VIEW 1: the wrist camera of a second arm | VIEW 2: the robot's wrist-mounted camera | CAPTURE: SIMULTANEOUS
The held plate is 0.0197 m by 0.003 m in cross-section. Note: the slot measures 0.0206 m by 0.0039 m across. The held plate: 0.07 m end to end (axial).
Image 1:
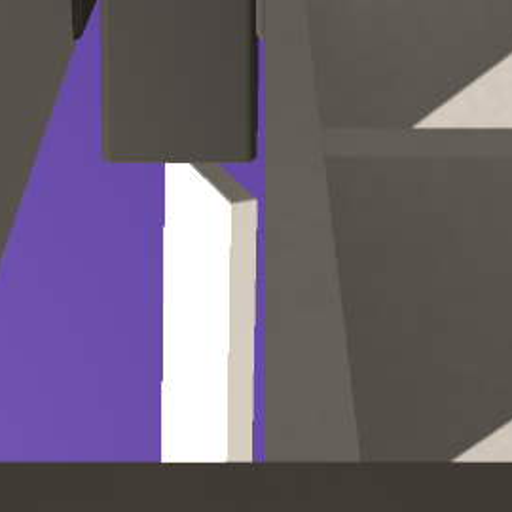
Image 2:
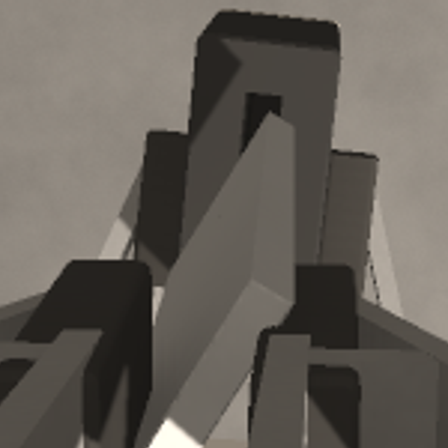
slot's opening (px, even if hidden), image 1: (190, 110)
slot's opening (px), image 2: (254, 189)
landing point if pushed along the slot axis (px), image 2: (235, 187)
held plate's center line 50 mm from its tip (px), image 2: (205, 334)
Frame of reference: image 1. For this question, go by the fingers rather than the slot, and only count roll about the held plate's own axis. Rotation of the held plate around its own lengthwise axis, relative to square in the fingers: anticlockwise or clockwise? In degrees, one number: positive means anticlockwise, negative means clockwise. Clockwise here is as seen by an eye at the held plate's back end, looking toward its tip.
-30.9
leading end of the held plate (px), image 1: (208, 166)
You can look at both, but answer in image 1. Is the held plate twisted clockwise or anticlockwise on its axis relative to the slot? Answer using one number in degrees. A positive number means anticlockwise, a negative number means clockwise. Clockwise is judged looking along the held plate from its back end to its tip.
-25.5
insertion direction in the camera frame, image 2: [0.00, -0.22, 0.98]
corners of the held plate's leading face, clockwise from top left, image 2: (269, 111), (294, 126), (195, 286), (169, 271)
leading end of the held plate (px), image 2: (231, 199)
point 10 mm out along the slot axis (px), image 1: (190, 196)
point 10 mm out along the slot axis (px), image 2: (249, 208)
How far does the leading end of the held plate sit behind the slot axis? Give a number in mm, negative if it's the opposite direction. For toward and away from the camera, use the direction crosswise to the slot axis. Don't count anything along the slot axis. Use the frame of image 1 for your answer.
-0.2
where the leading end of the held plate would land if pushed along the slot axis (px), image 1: (207, 110)
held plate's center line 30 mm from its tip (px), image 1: (204, 418)
